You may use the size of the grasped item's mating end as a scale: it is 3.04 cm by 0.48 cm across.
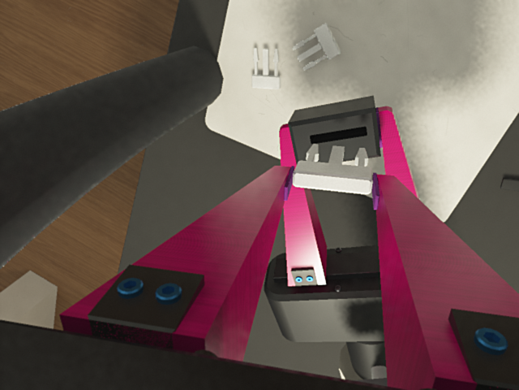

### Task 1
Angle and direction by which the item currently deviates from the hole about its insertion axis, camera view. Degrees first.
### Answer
13.8° clockwise

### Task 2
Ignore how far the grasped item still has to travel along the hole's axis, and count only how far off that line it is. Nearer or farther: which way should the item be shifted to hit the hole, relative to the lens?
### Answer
Nearer

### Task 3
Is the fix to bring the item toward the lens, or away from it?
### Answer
Toward the lens, 4.6 mm.

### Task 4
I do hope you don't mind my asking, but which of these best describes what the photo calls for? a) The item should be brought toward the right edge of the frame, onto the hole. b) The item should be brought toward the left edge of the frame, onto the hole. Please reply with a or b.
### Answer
b

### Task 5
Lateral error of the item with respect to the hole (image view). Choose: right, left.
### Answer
Right

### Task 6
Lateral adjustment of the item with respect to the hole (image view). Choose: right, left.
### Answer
Left
